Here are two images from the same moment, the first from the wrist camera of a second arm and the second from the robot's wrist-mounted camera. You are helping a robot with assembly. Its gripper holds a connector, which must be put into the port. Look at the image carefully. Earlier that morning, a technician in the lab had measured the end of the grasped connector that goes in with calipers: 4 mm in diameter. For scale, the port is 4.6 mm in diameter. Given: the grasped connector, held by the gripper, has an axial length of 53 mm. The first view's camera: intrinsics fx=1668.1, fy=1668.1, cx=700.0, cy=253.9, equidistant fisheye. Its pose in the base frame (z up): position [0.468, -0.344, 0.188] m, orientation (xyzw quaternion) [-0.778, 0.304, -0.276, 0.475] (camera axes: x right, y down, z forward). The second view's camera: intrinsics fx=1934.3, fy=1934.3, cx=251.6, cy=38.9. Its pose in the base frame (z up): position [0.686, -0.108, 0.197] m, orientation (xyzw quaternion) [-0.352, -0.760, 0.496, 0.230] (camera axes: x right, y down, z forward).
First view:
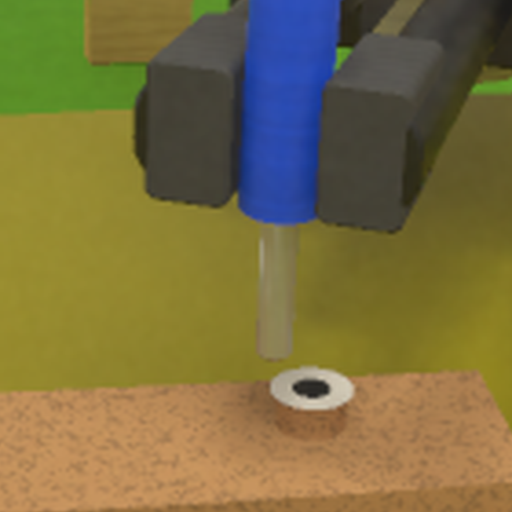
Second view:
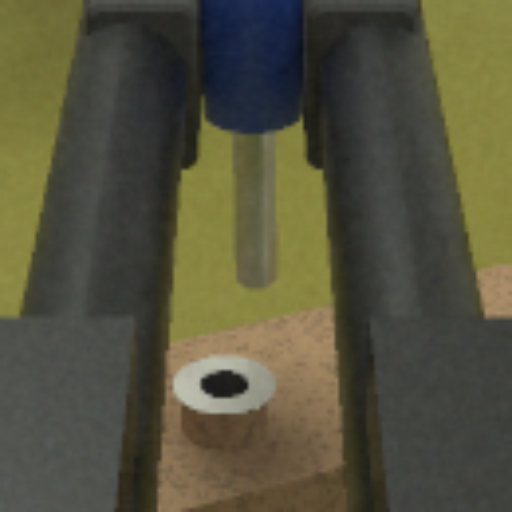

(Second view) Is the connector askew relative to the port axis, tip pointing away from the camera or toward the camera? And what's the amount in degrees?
1.2 degrees toward
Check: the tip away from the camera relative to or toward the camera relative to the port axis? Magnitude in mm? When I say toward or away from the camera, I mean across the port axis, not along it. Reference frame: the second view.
6.5 mm away
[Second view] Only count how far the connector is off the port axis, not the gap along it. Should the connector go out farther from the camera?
No
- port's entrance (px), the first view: (311, 388)
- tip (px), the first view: (273, 355)
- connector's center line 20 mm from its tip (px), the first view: (282, 188)
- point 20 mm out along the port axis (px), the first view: (319, 229)
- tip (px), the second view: (256, 283)
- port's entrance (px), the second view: (224, 384)
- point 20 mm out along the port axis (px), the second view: (223, 197)
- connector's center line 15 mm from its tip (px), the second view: (254, 141)
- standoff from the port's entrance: 7.2 mm
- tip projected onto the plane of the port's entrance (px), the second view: (256, 346)
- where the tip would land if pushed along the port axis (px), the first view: (272, 411)
